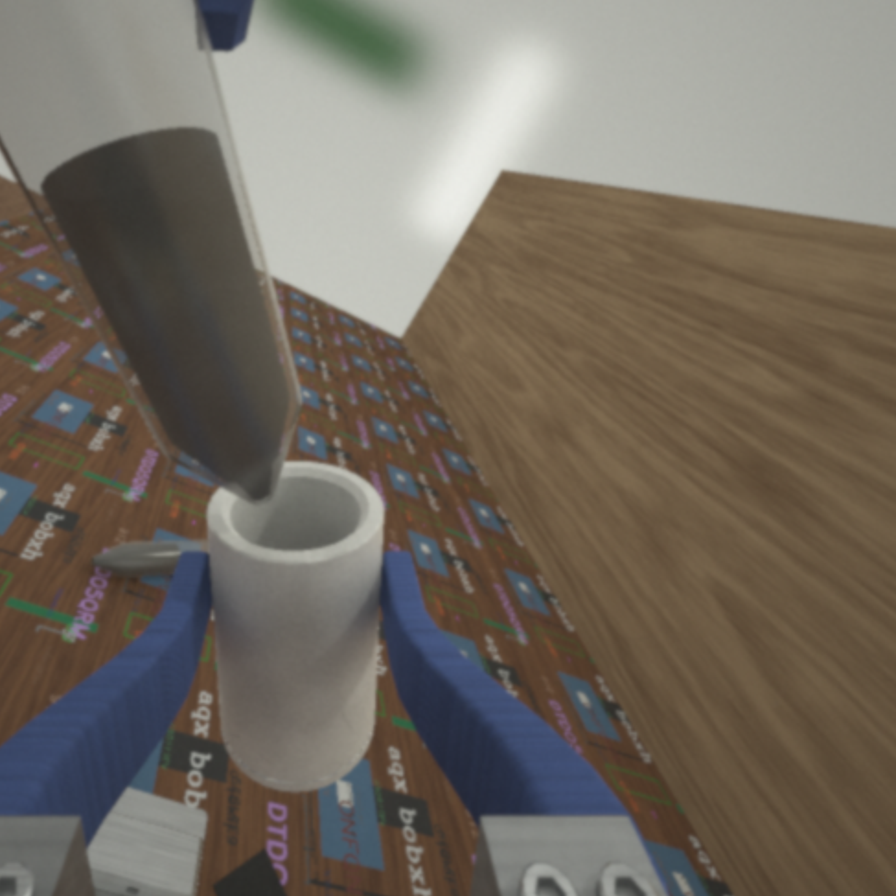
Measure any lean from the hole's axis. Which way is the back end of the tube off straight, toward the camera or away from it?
Toward the camera, by 21°.
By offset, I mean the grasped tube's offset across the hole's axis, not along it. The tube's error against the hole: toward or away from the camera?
Toward
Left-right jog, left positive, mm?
-7.4 mm
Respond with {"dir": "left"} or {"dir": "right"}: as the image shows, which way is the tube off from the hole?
{"dir": "left"}
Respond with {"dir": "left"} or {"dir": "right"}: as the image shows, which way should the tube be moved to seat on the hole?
{"dir": "right"}
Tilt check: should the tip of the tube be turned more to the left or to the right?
left
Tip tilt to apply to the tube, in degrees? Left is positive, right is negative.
+12°
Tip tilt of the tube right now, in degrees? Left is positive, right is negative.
-12°
